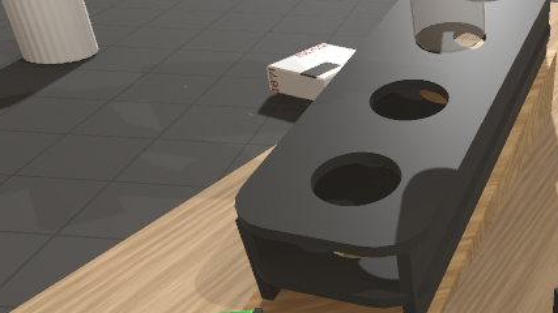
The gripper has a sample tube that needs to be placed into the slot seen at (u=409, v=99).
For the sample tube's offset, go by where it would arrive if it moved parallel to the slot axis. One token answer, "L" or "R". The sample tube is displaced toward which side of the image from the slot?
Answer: R
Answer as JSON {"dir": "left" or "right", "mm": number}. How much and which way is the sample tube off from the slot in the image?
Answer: {"dir": "right", "mm": 10.5}
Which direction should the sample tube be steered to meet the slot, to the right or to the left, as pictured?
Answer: It should be steered to the left.
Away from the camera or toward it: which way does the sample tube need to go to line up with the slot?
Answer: toward
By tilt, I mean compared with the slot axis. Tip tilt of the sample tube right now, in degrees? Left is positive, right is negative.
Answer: -2°
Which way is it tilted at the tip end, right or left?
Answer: right
